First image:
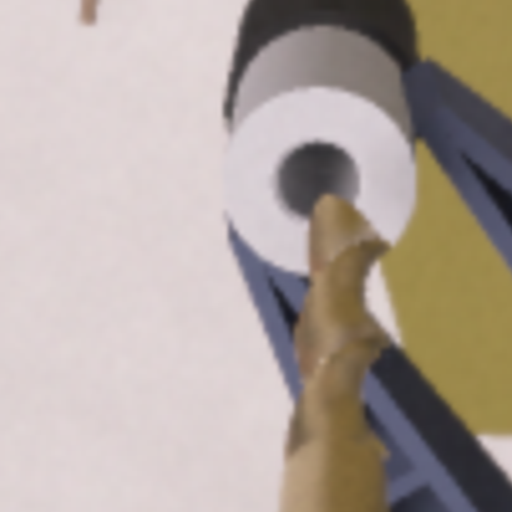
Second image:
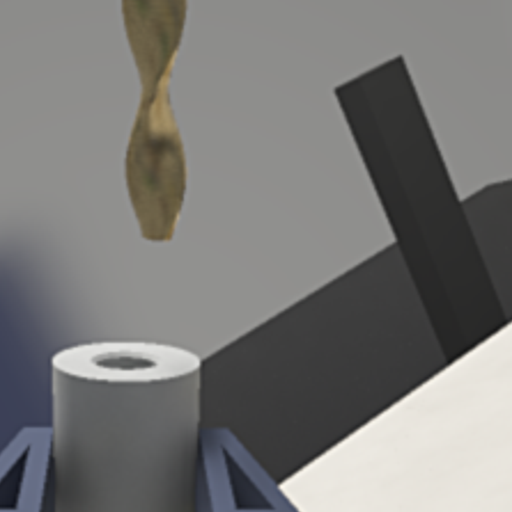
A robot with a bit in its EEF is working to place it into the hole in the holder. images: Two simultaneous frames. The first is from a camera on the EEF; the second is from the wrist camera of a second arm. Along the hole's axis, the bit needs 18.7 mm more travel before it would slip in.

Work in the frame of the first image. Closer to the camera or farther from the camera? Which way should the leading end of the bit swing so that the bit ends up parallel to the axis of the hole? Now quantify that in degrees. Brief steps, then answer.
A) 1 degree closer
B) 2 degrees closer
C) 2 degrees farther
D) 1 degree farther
Leading end at x=350, y=225
50 mm back along its center line: x=336, y=456
If it were straight, that would be at x=345, y=439
The difference has a component of 17.0 px farther from the camera
At about 10.72 px/mm, that's 17.0 / 10.72 = 1.6 mm
Its tail end leans asin(1.6 / 50) = 2° that way, so its leading end points closer to the camera
So: C
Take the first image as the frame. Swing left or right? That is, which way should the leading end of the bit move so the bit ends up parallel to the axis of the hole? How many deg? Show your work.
Leading end at x=350, y=225
50 mm back along its center line: x=336, y=456
If it were straight, that would be at x=345, y=439
The difference has a component of 8.4 px left
At about 11.9 px/mm, that's 8.4 / 11.9 = 0.7 mm
Its tail end leans asin(0.7 / 50) = 1° that way, so its leading end points right
So: Left, 1 degree
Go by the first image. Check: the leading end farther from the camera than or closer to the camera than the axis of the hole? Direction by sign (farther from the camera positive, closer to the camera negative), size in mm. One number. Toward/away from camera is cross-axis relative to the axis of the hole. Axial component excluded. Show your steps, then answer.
The first image: leading end at x=350, y=225, hole at x=319, y=184
The second image: leading end at x=156, y=237, hole at x=126, y=360
Let g be the gap along the axis, d the offset away from the first image's camera, and s the offset to the right in the first image
s ≈ 3.6 mm
In the first image it looks 4.1 mm out along the axis: 0.33 g + 0.94 d - 0.02 s = 4.1
In the second image it looks 18.0 mm out along the axis: 0.97 g - 0.21 d - 0.15 s = 18.0
Solving: g = 18.7 mm, d = -2.1 mm
So: -2.1
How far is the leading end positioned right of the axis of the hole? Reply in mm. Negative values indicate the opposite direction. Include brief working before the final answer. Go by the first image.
Leading end at x=350, y=225, hole at x=319, y=184
Gap along the axis ≈ 18.7 mm
Pushed straight in, it lands at x=351, y=166
Its miss has a component of 31.4 px right
Scale that way ≈ 8.71 px/mm
Offset = 31.4 / 8.71 = 3.6 mm
So: 3.6
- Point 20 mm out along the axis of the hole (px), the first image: x=315, y=248
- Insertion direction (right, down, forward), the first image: [0.00, -0.48, 0.88]
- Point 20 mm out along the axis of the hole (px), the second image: x=127, y=227
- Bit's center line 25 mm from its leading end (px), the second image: x=154, y=54
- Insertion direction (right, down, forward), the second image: [-0.01, 0.95, 0.30]
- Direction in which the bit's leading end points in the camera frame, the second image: [0.02, 0.95, 0.32]
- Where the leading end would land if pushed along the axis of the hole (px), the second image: x=154, y=360
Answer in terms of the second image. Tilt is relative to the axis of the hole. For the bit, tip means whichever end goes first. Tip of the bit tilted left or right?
Right
